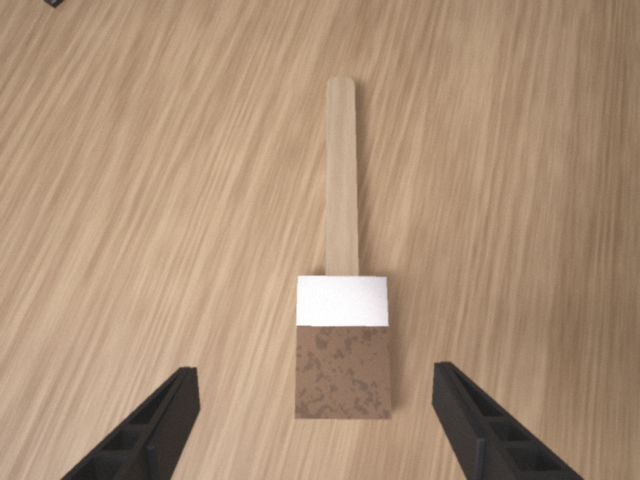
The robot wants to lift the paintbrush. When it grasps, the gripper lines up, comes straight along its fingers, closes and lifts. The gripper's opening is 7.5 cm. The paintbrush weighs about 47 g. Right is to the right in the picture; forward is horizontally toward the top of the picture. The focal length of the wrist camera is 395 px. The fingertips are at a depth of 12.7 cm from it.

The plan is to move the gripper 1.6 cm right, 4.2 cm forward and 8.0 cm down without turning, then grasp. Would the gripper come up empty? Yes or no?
No
